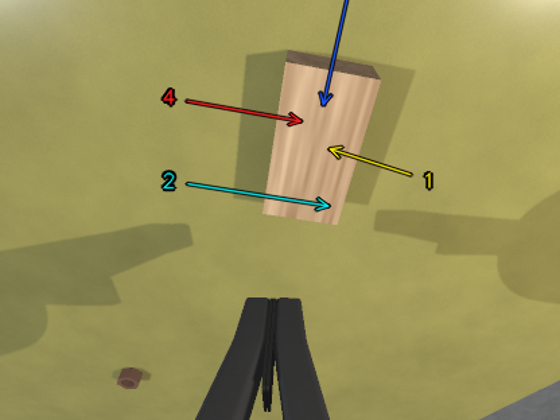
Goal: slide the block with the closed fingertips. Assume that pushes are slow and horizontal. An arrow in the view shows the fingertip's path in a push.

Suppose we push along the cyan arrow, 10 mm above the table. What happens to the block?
It slides, and turns counterclockwise by about 50° (seen from above).
